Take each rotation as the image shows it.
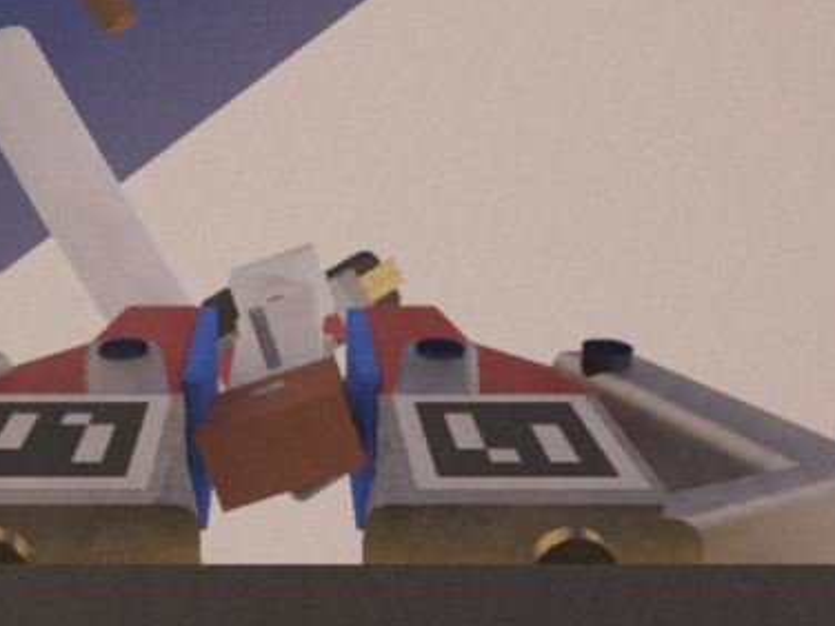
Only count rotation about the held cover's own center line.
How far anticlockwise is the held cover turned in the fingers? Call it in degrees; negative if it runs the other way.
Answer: +19
